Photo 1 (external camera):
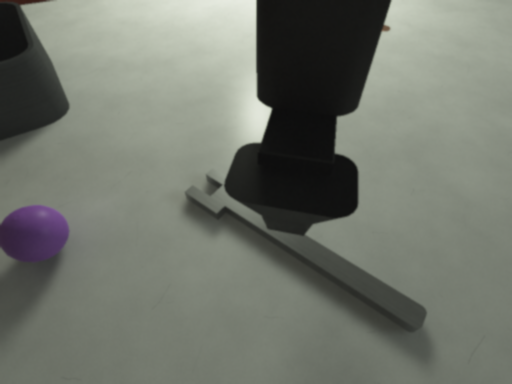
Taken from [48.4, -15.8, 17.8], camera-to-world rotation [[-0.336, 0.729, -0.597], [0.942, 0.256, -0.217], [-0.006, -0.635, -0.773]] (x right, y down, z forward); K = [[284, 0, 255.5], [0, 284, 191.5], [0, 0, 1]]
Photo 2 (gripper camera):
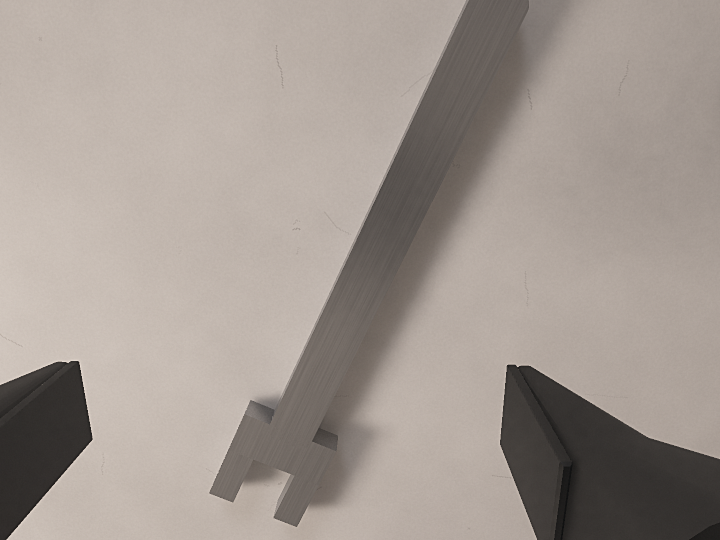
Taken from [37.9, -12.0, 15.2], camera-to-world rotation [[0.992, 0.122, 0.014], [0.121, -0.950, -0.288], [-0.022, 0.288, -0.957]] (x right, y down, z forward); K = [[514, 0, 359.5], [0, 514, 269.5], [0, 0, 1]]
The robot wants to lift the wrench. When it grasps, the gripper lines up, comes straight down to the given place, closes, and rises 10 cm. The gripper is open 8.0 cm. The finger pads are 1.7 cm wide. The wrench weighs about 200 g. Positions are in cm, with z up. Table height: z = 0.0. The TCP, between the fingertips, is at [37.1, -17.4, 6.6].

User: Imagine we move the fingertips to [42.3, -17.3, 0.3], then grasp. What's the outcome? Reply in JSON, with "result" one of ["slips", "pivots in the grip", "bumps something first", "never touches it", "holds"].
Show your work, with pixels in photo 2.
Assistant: Open fingertips: [360, 311] and [621, 313]
Their height above the table: 0.3 cm
Way in: a finger hits the wrench at [359, 342].
Answer: {"result": "bumps something first"}

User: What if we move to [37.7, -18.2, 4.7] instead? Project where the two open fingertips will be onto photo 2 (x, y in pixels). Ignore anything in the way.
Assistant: [153, 392] and [500, 396]

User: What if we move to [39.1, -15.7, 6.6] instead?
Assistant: [192, 332] and [630, 336]

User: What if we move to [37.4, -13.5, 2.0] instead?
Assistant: [189, 174] and [502, 174]
